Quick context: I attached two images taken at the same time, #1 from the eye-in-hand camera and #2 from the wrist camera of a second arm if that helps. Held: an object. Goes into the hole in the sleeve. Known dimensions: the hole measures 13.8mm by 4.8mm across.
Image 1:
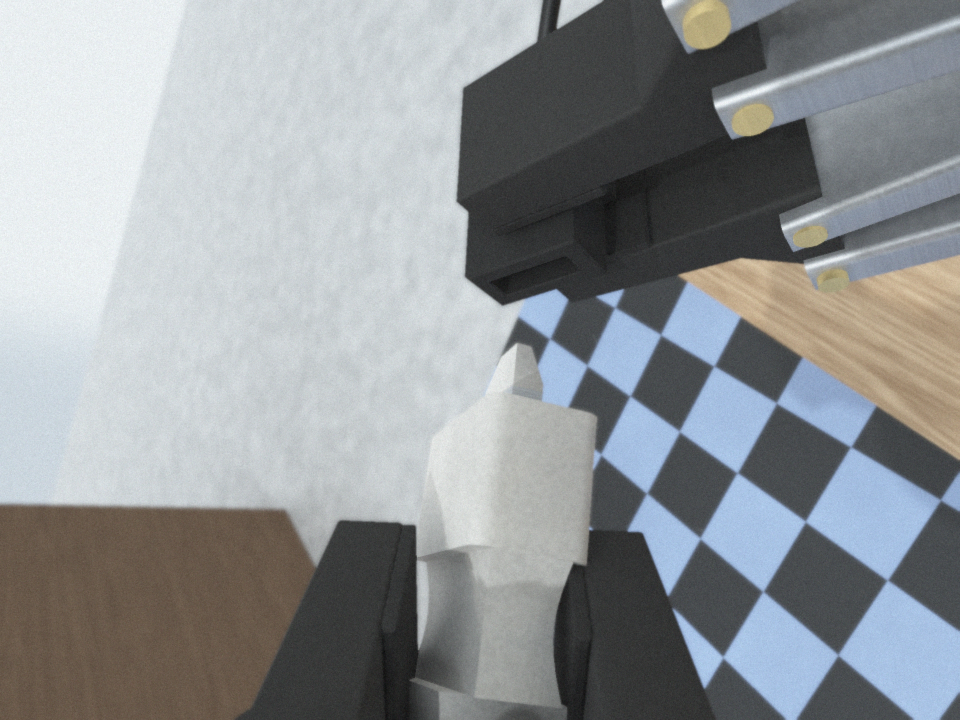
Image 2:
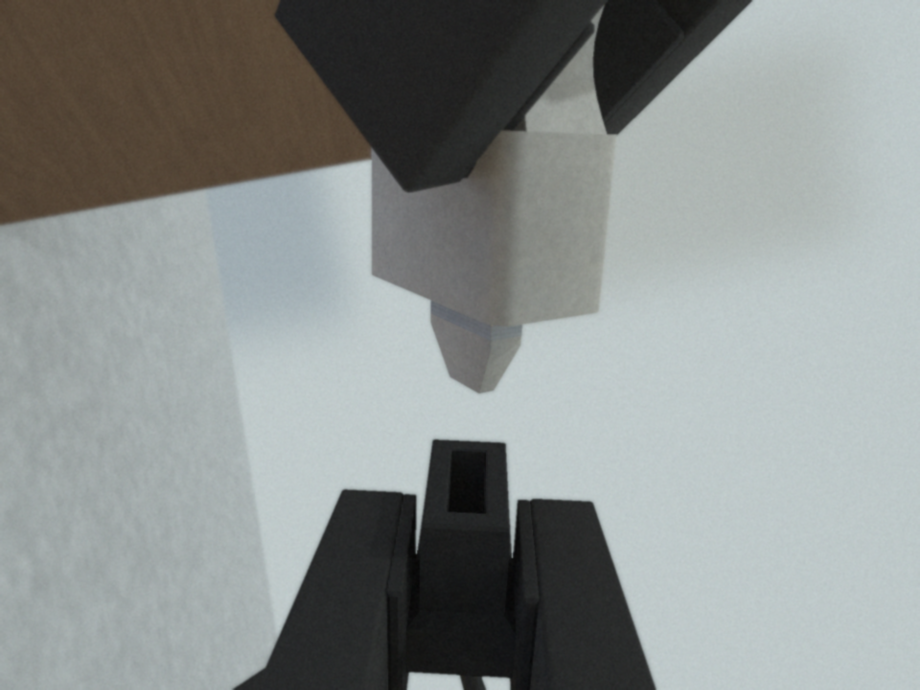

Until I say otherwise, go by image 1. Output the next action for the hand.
Swing the object's back end 5.4 degrees right and 3.3 degrees to the near side, pivoting on its tip. Roll it 35.0 degrees clockwise, as seen from its back end. Shift the object 0.3 cm right and 0.2 cm to the near side. Then slide it straight in.

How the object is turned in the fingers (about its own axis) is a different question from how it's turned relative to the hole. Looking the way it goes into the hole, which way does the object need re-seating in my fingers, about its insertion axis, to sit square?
Counterclockwise

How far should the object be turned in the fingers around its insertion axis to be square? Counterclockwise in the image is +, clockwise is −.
19.8°

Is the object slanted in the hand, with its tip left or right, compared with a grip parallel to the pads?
Right
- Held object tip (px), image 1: [515, 352]
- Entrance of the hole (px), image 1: [534, 277]
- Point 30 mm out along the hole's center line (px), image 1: [533, 462]
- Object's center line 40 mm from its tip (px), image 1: [482, 633]
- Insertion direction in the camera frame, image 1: [0.04, -0.90, 0.43]
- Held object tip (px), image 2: [471, 383]
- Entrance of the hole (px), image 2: [467, 478]
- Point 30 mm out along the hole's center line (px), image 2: [476, 256]
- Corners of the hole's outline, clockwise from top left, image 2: [451, 449], [486, 450], [486, 512], [446, 510]
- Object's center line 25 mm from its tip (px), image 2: [480, 183]
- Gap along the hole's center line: 1.2 cm
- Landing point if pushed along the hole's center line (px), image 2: [467, 464]
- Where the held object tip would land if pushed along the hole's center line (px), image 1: [517, 283]

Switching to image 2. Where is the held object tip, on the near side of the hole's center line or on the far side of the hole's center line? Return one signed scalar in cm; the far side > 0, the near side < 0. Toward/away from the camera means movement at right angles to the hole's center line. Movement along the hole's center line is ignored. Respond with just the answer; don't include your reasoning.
0.3
